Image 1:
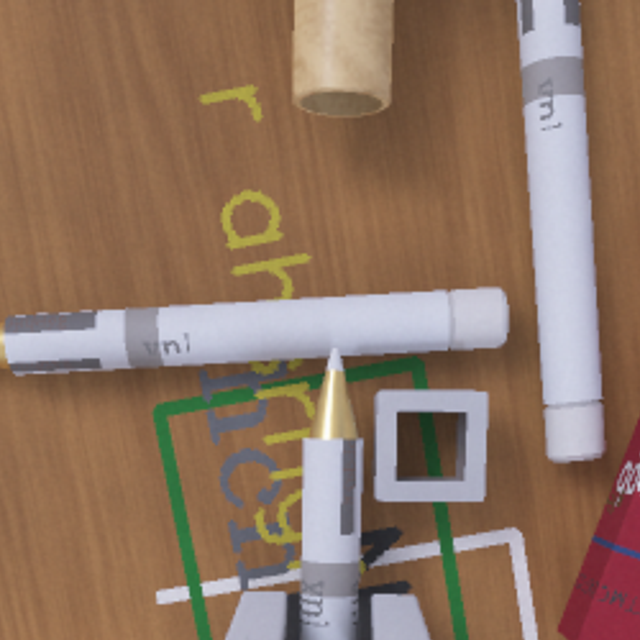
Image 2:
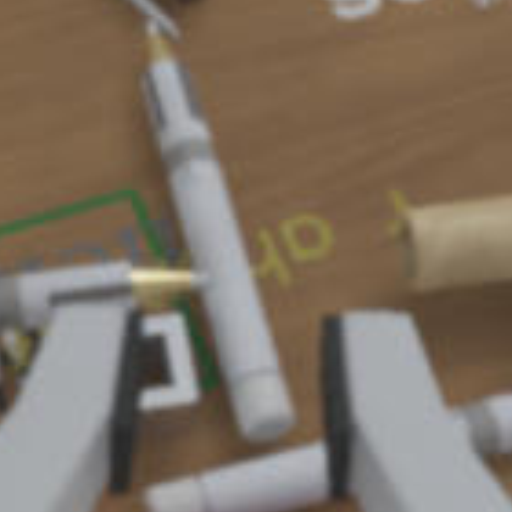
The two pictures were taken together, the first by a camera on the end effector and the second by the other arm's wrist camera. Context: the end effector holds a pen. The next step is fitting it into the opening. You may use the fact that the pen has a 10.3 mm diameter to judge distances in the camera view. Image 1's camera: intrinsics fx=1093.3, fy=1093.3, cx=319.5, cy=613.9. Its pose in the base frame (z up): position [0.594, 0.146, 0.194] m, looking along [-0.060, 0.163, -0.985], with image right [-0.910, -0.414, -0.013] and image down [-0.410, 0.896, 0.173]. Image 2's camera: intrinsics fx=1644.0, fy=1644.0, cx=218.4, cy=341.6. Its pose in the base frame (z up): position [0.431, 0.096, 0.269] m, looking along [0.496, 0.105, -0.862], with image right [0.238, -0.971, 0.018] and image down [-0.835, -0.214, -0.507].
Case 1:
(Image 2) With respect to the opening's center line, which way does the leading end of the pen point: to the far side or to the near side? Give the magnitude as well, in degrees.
0°
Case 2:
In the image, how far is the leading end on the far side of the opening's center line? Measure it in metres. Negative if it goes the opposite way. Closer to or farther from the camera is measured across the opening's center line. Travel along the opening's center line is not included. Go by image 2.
+0.0005
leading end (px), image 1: [335, 347]
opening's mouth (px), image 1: [341, 104]
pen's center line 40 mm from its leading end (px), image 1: [330, 578]
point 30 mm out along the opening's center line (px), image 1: [336, 292]
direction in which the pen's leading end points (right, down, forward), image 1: [0.02, -0.98, -0.17]
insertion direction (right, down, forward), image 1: [0.02, -0.98, -0.17]
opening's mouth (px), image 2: [407, 251]
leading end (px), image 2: [210, 278]
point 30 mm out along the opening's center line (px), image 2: [257, 270]
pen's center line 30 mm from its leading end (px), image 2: [56, 298]
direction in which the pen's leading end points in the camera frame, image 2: [0.99, -0.13, 0.10]
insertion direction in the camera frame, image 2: [0.99, -0.13, 0.10]
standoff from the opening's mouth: 0.0391 m
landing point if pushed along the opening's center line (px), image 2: [407, 252]
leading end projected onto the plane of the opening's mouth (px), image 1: [341, 104]
